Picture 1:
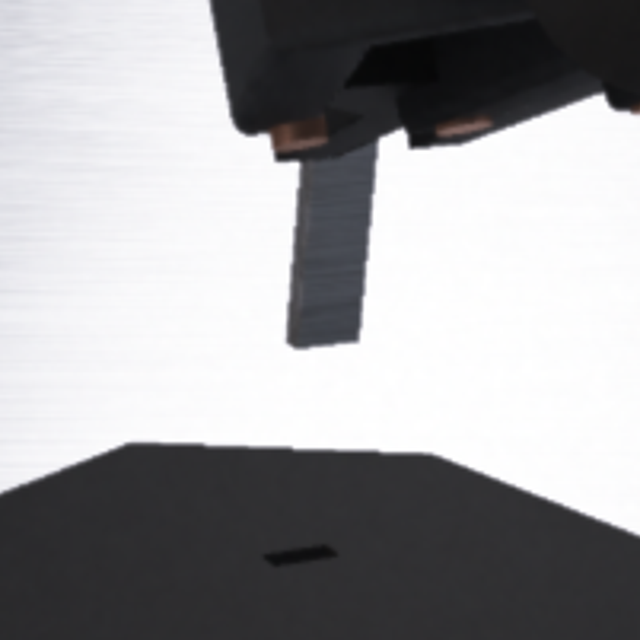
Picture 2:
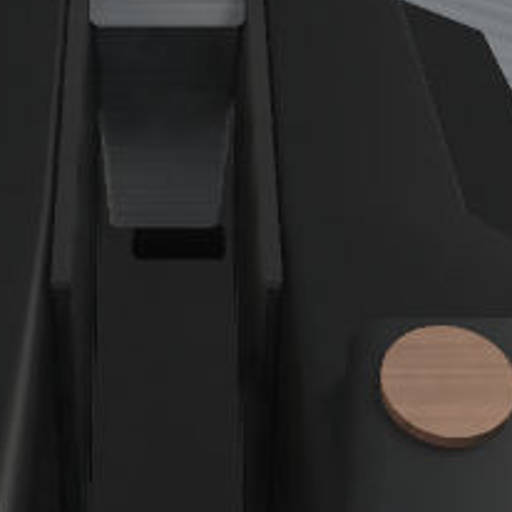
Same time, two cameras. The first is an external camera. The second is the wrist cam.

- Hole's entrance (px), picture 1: [300, 555]
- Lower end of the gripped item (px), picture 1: [322, 342]
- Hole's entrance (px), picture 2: [179, 242]
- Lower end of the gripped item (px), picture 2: [163, 207]
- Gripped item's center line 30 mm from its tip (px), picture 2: [166, 74]
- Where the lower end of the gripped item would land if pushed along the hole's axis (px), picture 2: [163, 273]
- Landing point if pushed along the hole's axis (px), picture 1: [301, 568]
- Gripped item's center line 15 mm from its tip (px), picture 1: [336, 187]
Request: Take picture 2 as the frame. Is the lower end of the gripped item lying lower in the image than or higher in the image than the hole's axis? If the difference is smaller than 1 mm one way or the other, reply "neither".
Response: Lower
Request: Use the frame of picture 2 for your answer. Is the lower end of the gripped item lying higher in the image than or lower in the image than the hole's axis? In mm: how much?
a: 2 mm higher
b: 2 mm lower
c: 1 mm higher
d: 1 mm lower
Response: b
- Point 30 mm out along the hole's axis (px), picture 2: [183, 145]
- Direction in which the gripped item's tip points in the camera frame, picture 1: [-0.11, 0.89, 0.44]
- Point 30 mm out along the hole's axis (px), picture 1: [327, 261]
